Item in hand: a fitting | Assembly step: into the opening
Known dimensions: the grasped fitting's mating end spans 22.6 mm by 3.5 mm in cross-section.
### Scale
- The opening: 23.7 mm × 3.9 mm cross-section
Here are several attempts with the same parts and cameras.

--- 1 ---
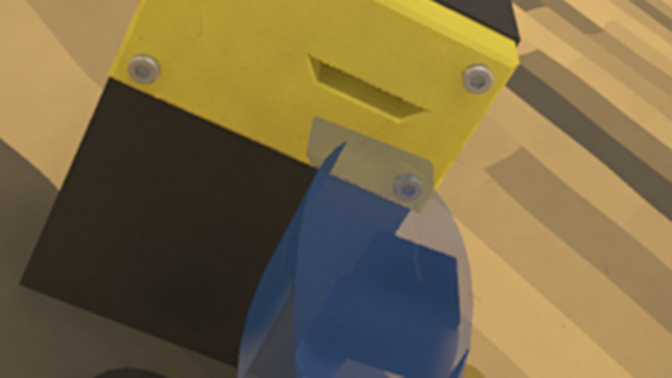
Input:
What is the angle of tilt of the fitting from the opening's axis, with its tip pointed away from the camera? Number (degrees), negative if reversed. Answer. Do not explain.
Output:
-3
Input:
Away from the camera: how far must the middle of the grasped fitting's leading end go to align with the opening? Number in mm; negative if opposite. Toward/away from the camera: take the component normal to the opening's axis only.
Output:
-6
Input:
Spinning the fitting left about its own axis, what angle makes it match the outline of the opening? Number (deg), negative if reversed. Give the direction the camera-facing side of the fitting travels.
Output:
-2
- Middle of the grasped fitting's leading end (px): (370, 145)
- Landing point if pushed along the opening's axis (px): (372, 121)

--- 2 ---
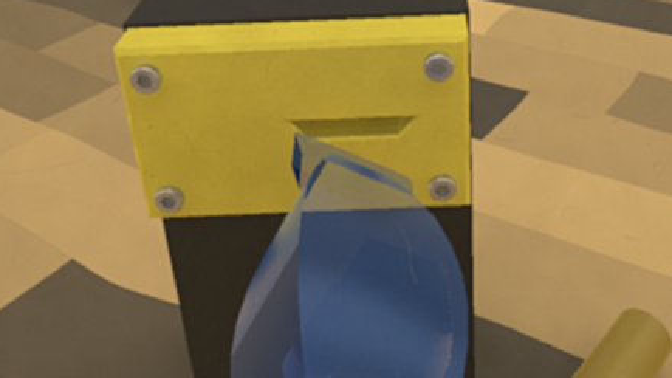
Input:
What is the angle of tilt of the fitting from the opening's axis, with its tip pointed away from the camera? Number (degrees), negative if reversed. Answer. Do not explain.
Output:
1
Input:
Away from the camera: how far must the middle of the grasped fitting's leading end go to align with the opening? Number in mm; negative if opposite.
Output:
0
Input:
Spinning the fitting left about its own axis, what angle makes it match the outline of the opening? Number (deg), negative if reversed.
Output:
31
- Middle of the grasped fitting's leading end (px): (350, 161)
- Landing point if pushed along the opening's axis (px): (354, 128)

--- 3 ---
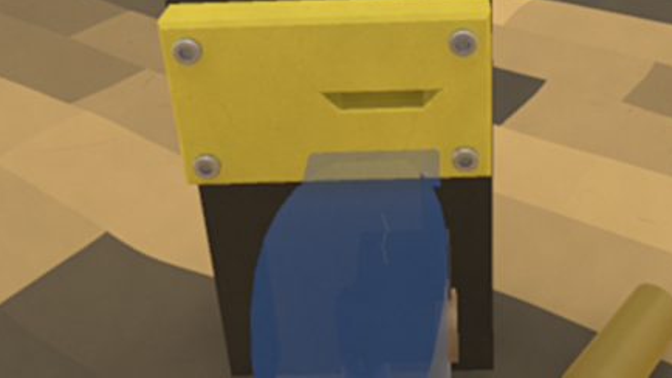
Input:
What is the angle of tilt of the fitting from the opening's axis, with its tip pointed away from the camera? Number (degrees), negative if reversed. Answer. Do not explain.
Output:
0
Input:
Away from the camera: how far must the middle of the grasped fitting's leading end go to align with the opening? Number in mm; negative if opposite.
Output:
0
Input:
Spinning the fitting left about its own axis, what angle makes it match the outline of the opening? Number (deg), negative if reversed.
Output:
0
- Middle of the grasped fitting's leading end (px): (374, 158)
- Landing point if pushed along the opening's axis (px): (380, 101)

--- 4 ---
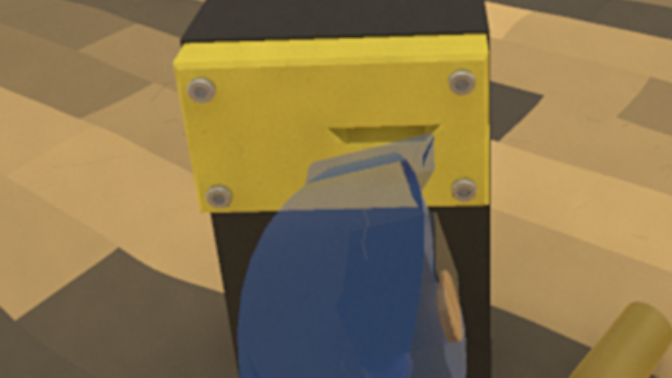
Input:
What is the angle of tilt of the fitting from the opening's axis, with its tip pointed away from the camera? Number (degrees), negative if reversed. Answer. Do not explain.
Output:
0
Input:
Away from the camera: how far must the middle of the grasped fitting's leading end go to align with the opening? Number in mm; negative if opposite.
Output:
12
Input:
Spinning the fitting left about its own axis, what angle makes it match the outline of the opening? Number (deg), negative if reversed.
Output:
-14
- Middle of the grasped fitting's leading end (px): (374, 155)
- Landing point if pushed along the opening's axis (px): (381, 85)

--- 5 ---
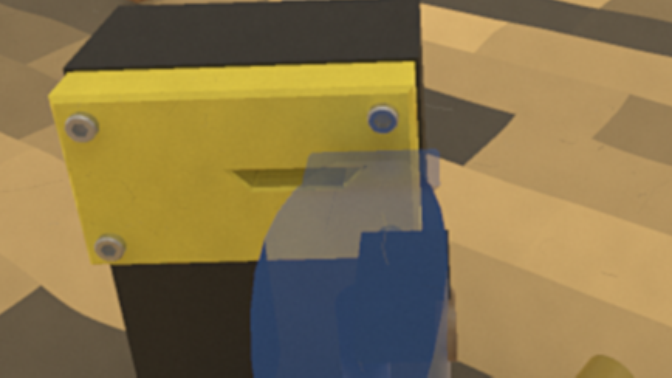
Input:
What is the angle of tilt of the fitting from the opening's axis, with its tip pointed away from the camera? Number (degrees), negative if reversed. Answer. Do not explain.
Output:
0
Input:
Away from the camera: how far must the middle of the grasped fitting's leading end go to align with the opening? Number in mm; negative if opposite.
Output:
9
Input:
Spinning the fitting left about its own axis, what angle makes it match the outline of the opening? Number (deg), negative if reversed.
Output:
0
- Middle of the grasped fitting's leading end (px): (374, 158)
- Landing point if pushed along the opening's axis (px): (375, 150)

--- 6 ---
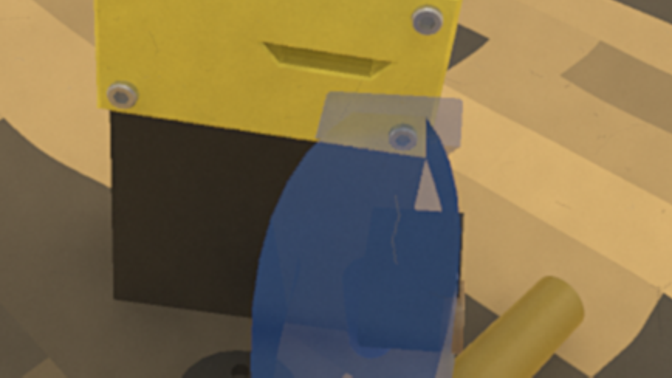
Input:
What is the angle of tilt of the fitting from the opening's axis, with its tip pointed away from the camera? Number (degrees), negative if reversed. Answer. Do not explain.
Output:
-8
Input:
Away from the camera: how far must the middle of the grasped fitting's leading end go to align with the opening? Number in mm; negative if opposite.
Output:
3
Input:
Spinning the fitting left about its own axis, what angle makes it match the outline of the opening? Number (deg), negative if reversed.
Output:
-10
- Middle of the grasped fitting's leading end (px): (395, 101)
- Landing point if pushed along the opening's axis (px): (399, 61)

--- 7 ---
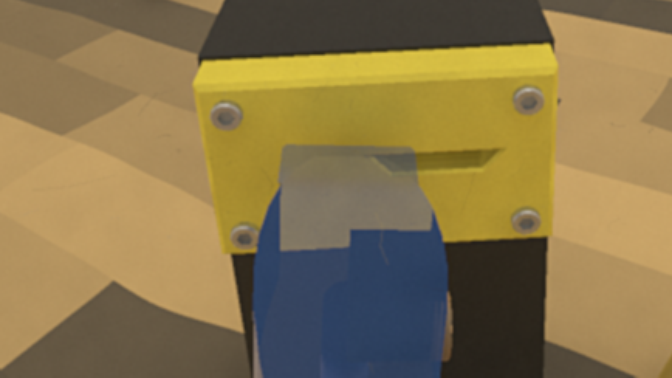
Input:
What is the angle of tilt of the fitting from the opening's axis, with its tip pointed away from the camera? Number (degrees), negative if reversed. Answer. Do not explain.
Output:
-1
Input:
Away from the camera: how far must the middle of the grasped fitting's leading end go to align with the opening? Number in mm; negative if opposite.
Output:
5
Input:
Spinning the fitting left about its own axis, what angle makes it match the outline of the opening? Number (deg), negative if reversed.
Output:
7
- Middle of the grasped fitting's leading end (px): (348, 153)
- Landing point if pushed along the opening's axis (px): (349, 140)

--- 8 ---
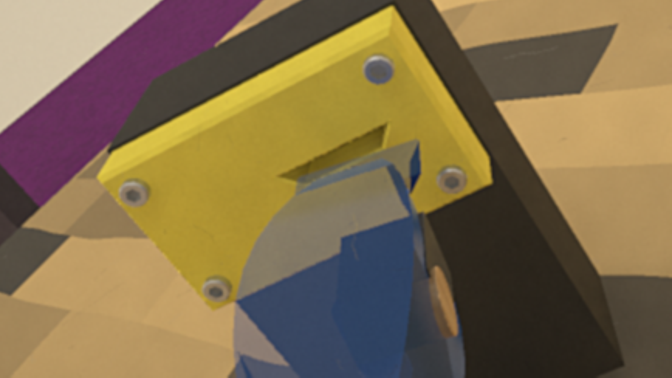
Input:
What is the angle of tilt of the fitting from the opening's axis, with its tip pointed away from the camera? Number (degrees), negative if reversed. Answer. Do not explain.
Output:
2
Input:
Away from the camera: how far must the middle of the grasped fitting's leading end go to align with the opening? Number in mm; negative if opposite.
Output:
3
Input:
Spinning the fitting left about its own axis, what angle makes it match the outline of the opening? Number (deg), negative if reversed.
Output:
10
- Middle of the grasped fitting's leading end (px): (361, 165)
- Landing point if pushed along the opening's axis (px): (363, 147)
